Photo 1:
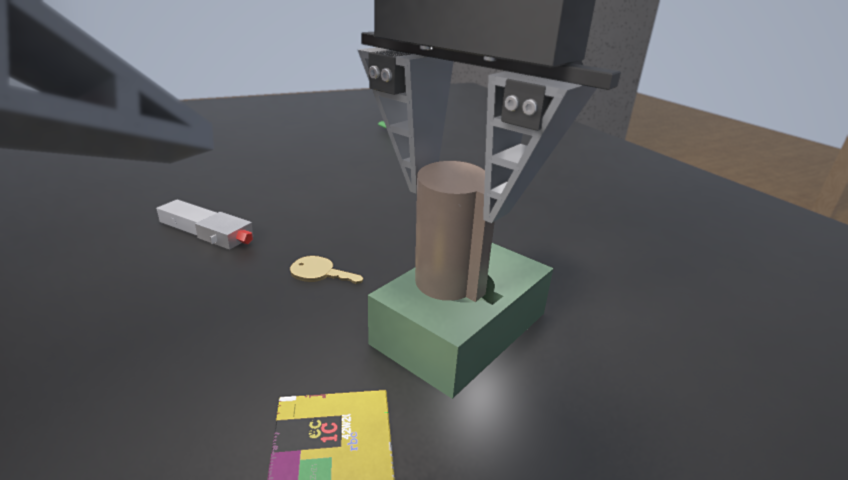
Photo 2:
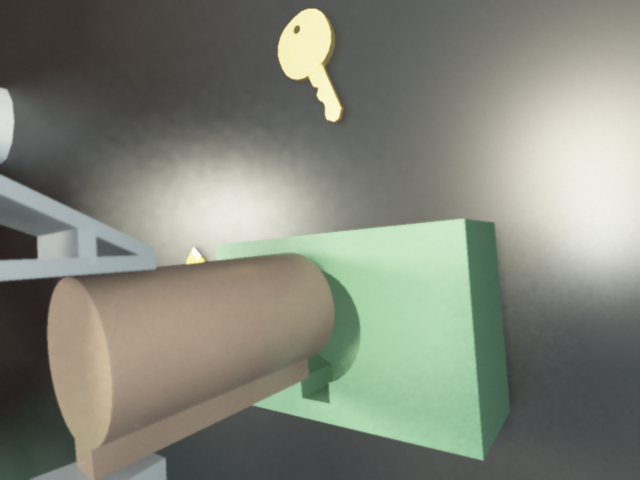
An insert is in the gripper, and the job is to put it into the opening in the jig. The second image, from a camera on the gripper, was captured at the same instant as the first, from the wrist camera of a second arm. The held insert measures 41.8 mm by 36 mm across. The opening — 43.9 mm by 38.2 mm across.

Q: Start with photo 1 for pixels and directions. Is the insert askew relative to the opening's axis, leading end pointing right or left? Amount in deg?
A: 1 degree right
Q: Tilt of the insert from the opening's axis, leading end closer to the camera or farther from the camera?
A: Farther
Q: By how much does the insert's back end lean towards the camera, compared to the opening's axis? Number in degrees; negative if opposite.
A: +5
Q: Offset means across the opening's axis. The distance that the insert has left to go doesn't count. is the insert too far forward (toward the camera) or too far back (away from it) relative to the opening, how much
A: too far forward, 1.1 mm
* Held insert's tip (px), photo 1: (446, 279)
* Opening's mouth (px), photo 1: (461, 282)
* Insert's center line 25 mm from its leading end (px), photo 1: (448, 243)
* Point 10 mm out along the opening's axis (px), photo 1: (463, 268)
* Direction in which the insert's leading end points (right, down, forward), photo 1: [-0.03, 0.83, 0.56]
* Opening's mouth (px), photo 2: (310, 325)
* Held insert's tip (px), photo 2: (292, 305)
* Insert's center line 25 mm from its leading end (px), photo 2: (232, 320)
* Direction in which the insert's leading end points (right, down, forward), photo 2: [0.64, -0.05, 0.76]
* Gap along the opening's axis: 1.7 mm
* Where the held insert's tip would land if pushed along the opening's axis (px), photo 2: (295, 304)
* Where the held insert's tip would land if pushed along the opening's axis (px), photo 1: (446, 282)
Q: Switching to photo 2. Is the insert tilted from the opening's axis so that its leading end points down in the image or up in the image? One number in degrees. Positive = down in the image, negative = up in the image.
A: -1
